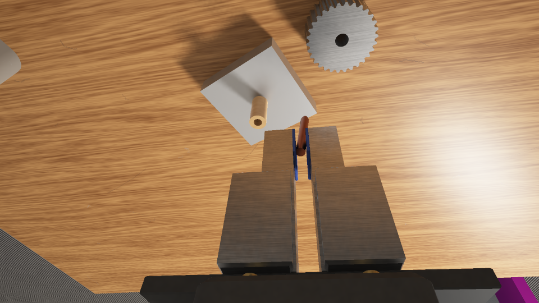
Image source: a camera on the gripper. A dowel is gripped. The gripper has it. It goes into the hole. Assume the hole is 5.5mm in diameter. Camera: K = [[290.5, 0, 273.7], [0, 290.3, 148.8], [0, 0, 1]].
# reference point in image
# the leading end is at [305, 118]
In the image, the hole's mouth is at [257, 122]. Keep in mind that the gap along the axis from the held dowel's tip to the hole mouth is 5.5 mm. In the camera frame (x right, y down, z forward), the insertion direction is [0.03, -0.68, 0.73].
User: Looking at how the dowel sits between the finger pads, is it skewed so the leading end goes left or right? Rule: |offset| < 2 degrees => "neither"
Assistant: Right

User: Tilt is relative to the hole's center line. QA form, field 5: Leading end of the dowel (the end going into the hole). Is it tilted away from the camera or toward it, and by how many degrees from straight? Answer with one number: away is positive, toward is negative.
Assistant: 11°

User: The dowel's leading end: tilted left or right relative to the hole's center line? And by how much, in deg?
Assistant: Right, 7 degrees

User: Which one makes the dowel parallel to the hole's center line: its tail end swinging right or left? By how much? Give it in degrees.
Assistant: Right, 7 degrees

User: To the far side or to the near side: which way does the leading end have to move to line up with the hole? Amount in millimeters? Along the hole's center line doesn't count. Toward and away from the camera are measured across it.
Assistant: Far side, 8 mm

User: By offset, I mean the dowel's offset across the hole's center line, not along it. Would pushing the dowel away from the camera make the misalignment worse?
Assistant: No

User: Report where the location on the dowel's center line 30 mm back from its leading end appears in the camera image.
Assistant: [301, 143]

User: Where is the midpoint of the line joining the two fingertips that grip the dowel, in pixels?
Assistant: [300, 143]

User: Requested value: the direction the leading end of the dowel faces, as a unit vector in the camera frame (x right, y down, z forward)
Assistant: [0.15, -0.53, 0.84]

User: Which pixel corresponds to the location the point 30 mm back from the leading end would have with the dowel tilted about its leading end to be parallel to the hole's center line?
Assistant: [307, 151]

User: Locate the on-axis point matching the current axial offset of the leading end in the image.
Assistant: [257, 127]

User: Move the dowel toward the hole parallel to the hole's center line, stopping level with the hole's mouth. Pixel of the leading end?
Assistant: [304, 112]

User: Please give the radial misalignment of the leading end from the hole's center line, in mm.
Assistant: 31 mm
